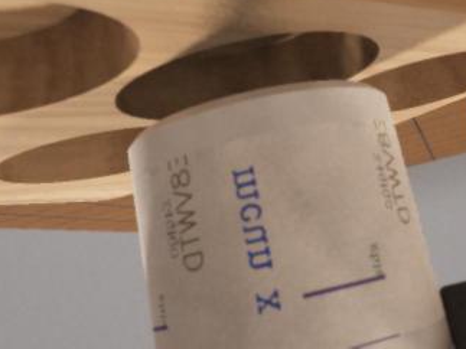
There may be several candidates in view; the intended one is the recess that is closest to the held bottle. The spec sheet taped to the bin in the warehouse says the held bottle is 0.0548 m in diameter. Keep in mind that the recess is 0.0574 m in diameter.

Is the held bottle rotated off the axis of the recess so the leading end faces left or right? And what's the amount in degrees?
0°

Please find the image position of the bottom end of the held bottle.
[257, 119]

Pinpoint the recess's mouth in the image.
[249, 81]

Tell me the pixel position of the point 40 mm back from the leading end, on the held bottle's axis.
[299, 320]

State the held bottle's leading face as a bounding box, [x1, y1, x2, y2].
[137, 80, 374, 152]

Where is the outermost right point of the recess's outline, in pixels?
[378, 54]

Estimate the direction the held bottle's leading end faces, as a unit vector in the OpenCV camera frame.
[-0.21, -0.91, 0.35]

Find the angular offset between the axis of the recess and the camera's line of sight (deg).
75°

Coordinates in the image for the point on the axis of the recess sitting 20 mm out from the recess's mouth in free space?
[268, 173]

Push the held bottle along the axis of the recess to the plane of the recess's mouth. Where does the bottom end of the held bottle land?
[250, 81]

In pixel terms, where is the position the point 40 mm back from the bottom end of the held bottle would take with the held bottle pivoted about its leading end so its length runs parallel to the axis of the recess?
[298, 320]
